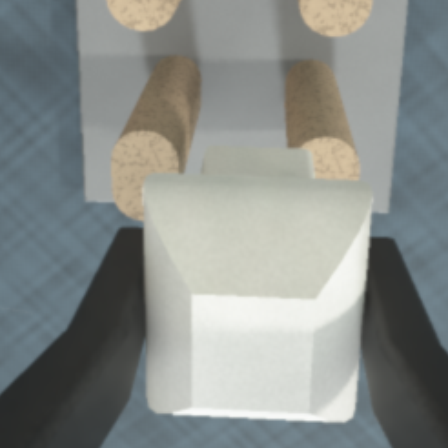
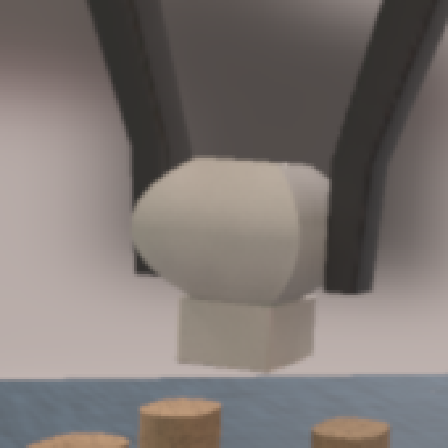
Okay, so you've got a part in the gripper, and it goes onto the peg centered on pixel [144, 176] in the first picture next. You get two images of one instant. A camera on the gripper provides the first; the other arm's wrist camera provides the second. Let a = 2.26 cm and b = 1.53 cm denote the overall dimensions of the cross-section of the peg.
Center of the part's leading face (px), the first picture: (256, 211)
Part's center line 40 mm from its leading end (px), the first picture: (252, 339)
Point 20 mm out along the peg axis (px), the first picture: (128, 222)
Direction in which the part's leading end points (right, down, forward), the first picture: [0.04, -0.28, 0.96]
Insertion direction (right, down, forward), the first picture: [0.04, -0.28, 0.96]
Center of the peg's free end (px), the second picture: (351, 427)
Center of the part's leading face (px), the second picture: (246, 359)
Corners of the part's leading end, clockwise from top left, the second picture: (173, 362), (227, 346), (314, 356), (268, 373)
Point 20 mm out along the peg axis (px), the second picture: (357, 338)
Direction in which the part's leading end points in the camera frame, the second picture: [-0.07, 0.98, 0.19]
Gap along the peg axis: 12.6 mm
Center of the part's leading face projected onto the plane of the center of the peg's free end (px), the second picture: (244, 414)
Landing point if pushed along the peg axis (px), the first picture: (257, 183)
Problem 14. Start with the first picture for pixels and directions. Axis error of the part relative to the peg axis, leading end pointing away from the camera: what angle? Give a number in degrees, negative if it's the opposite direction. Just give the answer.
0
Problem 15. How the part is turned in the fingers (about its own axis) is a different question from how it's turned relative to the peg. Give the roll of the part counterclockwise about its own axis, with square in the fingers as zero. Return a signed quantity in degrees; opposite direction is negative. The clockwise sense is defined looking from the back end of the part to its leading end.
0
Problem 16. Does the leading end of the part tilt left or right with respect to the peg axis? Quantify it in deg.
0°
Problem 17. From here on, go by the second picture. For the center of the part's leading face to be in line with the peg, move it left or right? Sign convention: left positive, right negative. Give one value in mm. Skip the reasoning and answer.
-24.0
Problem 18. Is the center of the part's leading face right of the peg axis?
No
